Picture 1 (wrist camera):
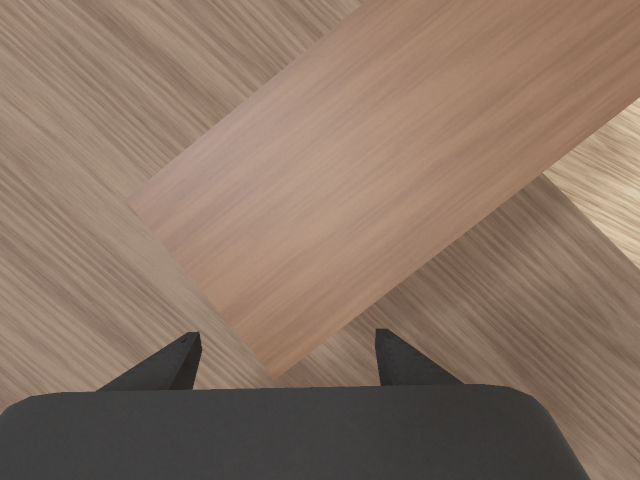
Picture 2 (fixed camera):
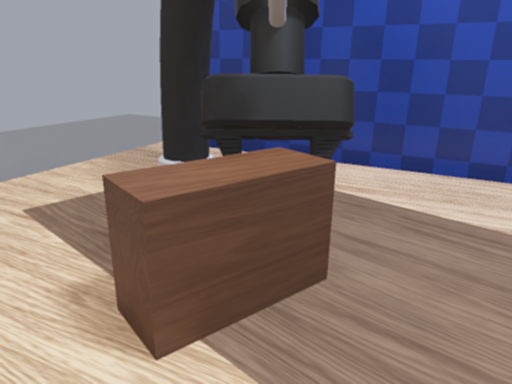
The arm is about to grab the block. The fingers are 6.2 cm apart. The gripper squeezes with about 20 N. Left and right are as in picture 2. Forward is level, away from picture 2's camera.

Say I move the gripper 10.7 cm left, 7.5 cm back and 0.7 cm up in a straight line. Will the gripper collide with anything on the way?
Yes.
